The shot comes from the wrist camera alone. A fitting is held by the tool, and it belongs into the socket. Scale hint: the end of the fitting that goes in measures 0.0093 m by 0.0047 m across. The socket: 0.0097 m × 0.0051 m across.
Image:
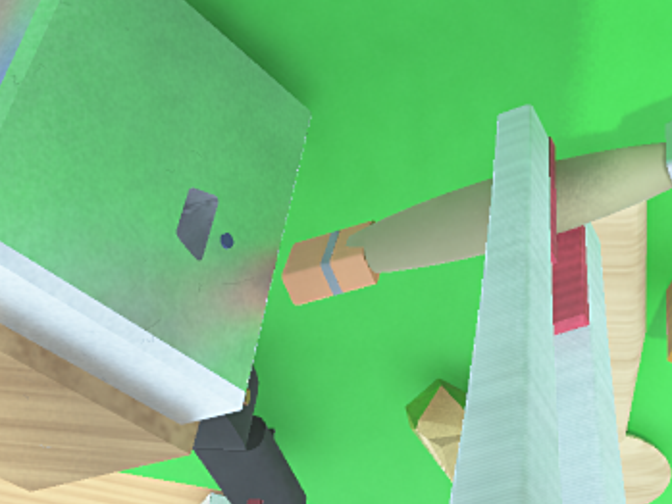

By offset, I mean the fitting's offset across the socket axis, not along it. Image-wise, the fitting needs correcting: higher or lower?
Higher
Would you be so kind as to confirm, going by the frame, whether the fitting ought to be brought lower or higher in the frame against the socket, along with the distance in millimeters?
Higher, 10.3 mm
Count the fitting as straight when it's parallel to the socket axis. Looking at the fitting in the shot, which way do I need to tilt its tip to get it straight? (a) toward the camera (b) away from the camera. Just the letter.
b
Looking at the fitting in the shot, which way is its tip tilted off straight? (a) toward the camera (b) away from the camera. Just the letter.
a
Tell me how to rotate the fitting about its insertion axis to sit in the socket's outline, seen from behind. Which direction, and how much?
Counterclockwise, 15 degrees
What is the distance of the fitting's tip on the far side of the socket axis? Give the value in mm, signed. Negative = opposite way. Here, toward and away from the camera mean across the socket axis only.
13.9
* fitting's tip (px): [295, 271]
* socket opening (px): [196, 220]
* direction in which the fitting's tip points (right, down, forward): [-0.92, 0.30, 0.27]
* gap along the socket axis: 1.3 mm
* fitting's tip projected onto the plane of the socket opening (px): [288, 273]
